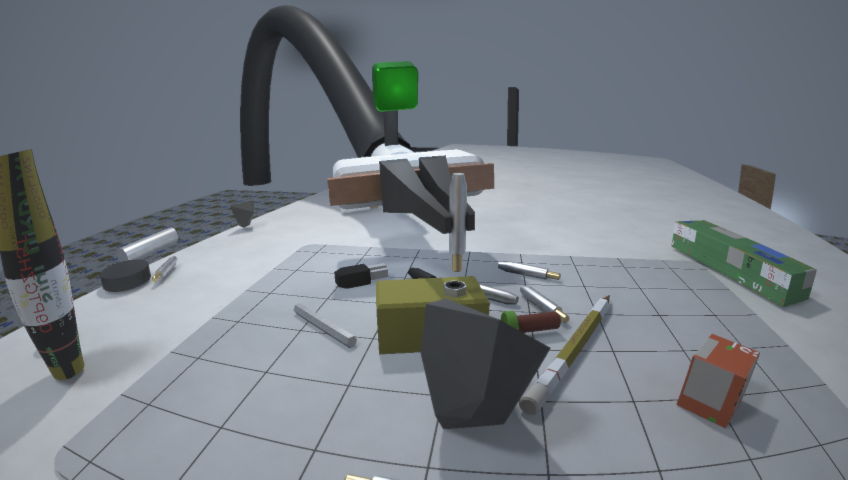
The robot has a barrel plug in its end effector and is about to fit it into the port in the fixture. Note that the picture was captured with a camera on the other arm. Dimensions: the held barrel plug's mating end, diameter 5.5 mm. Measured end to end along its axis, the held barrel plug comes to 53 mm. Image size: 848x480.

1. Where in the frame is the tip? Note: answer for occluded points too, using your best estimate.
(456, 270)
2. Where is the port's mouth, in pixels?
(455, 284)
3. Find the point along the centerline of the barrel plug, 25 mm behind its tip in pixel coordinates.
(457, 226)
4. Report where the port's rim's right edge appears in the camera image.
(460, 285)
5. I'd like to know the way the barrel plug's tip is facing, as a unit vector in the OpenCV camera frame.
[0.00, 0.95, 0.30]
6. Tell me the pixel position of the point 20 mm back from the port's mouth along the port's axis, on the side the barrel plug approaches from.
(455, 250)
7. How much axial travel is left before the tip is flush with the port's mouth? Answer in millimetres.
9.6 mm
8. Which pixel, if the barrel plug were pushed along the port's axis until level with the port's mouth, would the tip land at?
(456, 287)
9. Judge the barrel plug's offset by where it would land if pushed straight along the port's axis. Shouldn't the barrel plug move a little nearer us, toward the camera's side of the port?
No
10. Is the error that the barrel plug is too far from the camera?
No
